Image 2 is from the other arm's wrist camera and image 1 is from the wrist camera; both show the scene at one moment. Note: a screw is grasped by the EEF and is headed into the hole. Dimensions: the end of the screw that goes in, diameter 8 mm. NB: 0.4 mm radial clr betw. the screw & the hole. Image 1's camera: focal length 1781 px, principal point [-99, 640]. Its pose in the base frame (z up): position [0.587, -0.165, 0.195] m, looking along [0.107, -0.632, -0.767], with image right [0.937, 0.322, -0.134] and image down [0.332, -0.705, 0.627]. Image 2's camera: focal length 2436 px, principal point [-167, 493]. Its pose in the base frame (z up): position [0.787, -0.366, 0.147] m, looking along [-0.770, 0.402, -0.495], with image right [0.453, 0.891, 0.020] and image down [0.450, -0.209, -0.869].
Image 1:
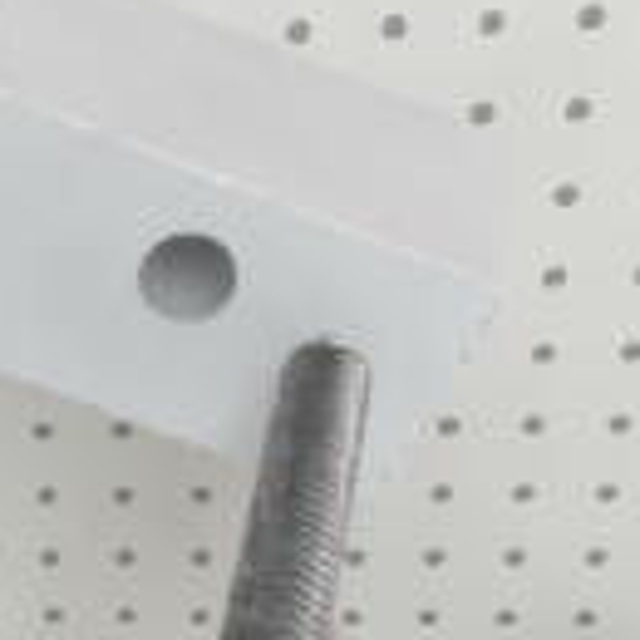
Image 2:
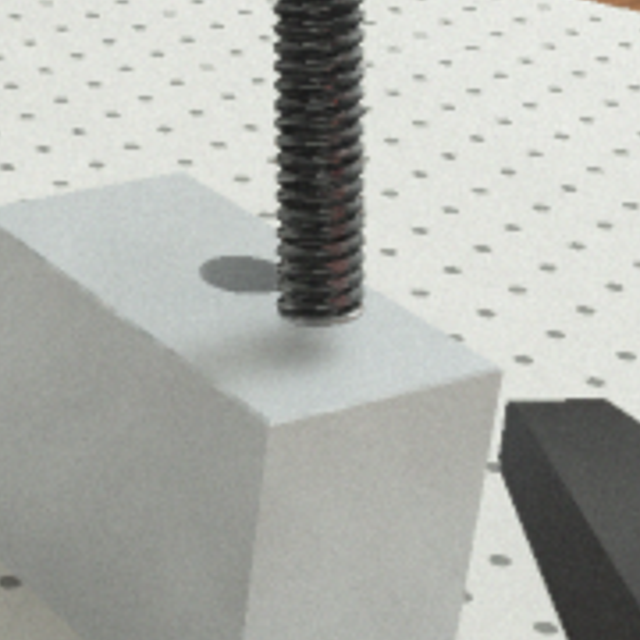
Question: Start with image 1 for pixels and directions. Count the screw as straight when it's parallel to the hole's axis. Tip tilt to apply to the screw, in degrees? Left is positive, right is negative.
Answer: +8°

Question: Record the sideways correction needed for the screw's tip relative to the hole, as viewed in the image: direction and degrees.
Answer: Left, 8°

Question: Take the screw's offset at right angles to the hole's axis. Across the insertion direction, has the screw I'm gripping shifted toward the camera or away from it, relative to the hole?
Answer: It has shifted away from the camera.

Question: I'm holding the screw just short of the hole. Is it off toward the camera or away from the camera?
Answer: It's off away from the camera.
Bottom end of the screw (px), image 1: [327, 374]
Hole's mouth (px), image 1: [187, 278]
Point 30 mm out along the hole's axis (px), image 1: [182, 465]
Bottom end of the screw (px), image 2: [320, 313]
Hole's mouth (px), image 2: [244, 274]
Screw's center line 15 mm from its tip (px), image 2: [319, 151]
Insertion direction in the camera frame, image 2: [-0.02, 0.87, 0.50]
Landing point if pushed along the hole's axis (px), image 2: [317, 341]
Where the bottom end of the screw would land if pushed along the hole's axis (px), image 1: [325, 358]

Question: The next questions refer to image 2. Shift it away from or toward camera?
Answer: Away

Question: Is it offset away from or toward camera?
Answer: Toward

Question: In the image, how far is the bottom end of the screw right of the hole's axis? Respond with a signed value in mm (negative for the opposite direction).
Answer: 7

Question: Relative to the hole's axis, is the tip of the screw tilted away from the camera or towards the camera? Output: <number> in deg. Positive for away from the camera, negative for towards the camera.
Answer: -4

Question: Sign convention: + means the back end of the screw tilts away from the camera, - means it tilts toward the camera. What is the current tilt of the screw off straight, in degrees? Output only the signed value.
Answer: +4
